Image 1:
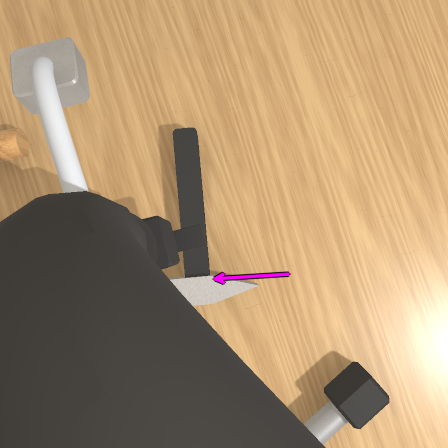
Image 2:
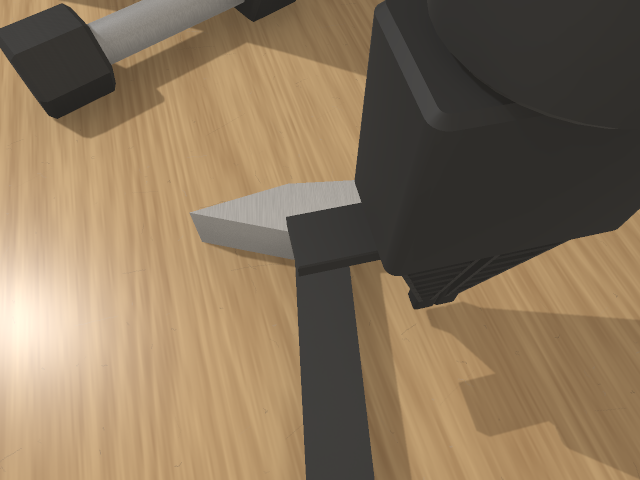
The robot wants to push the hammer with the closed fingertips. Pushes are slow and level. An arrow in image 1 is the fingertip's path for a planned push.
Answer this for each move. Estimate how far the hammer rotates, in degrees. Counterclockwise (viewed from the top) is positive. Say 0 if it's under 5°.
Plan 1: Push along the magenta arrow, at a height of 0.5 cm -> -6
